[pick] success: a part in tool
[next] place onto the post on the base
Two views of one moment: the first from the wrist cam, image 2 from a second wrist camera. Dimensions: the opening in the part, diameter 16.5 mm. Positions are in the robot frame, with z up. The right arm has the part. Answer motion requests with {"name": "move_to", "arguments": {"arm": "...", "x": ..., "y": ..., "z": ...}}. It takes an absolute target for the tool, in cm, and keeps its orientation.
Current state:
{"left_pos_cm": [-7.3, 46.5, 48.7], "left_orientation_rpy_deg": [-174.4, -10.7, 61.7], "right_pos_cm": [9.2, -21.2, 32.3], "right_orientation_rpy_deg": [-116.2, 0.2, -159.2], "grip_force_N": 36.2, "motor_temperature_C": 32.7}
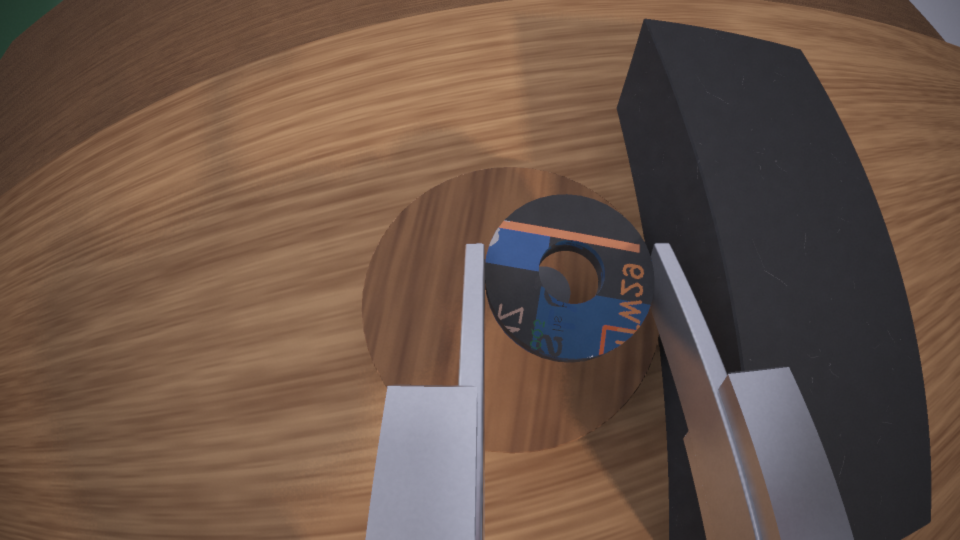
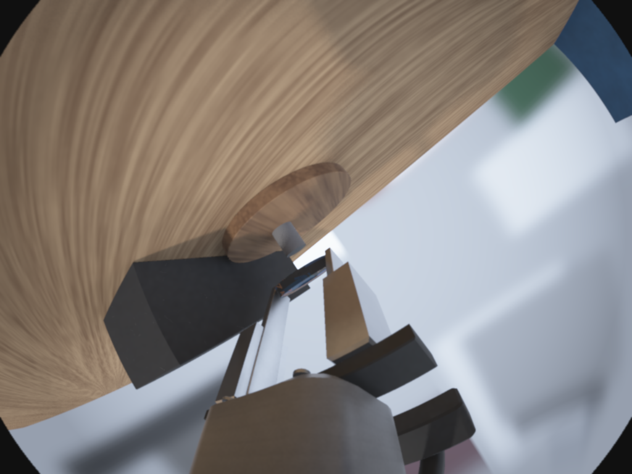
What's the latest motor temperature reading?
32.7 C
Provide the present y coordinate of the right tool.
-21.2
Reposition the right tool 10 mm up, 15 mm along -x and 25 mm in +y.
{"name": "move_to", "arguments": {"arm": "right", "x": 7.7, "y": -18.7, "z": 33.3}}
